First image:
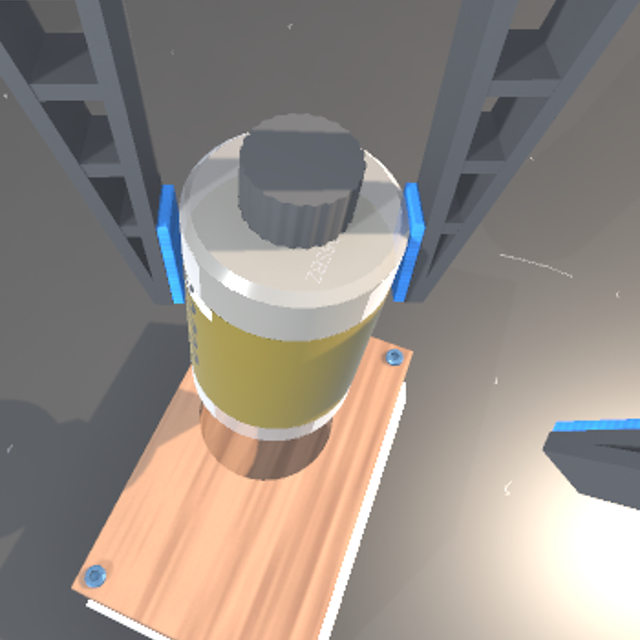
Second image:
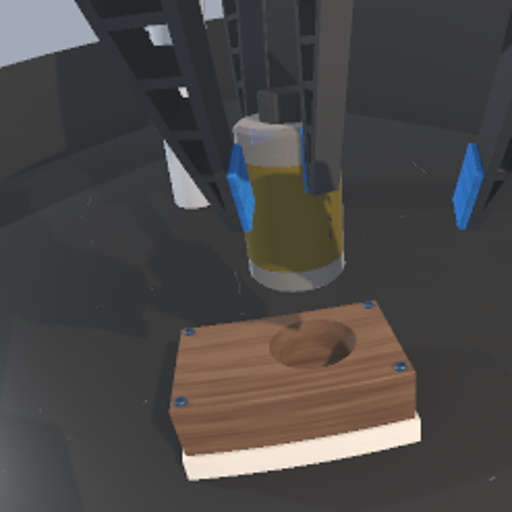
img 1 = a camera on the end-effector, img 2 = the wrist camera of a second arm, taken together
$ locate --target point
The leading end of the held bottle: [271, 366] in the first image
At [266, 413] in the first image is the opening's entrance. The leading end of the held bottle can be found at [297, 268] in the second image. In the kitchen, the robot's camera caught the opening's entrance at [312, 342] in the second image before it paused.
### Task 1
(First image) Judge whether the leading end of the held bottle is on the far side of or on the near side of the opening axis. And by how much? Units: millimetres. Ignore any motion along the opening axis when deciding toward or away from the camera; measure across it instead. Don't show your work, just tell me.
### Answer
4 mm to the near side

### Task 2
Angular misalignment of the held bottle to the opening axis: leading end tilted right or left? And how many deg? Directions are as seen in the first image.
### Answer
4° left

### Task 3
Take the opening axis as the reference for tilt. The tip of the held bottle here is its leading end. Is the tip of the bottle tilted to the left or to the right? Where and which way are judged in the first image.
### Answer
The tip is tilted to the left.

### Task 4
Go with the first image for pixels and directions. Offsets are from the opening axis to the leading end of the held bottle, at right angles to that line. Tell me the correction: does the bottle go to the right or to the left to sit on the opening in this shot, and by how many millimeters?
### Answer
To the left, 2 millimeters

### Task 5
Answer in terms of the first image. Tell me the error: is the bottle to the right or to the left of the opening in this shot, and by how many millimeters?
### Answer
To the right, 2 millimeters

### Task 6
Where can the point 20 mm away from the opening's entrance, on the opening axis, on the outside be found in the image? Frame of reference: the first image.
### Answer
[265, 389]

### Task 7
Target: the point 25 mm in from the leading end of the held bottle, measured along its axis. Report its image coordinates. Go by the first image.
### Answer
[278, 322]

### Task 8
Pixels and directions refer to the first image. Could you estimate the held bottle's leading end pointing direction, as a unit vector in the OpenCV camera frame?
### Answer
[-0.07, 0.56, 0.83]

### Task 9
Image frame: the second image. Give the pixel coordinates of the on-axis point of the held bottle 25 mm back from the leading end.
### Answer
[293, 220]

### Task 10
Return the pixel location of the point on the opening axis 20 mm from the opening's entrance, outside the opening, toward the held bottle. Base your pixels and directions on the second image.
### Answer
[308, 309]

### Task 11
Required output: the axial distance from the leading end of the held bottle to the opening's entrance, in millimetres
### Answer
45

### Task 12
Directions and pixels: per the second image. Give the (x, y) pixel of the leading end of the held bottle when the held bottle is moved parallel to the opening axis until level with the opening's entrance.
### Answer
[307, 347]

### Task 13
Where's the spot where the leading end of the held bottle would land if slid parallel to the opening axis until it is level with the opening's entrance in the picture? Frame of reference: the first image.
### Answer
[272, 424]
